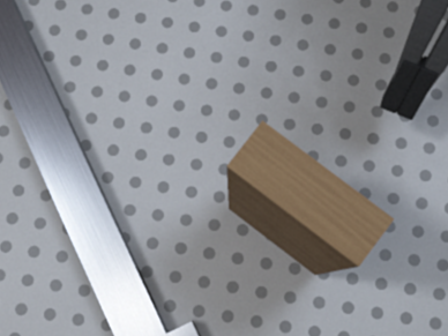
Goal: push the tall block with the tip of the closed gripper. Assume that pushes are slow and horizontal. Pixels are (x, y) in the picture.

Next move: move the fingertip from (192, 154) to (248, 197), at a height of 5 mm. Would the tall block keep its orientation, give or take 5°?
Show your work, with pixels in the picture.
In the picture, it goes mostly right.
The center of mass is at (293, 212). Projected to the push's height, it's at (283, 225).
The push's line passes through the center of mass.
Pushing right, through the center of mass, slides it with almost no turn.
Answer: Yes
